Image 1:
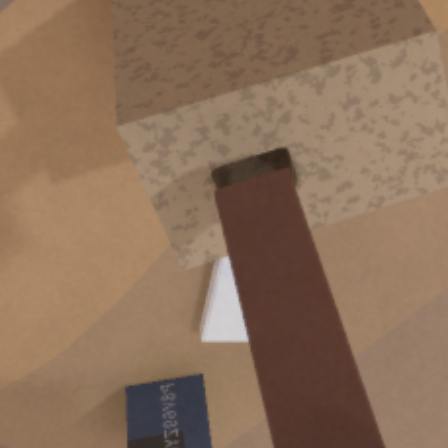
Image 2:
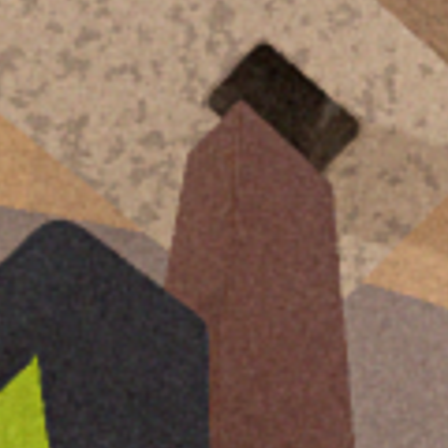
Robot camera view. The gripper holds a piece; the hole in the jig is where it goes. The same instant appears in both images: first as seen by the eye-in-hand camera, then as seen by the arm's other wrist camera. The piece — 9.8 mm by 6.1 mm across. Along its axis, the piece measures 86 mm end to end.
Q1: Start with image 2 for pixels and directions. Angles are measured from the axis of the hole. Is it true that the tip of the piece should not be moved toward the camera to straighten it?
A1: No

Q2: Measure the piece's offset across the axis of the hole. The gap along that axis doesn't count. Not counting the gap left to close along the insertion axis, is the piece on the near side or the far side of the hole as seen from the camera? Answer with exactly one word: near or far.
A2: far

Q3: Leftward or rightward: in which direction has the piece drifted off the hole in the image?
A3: Leftward
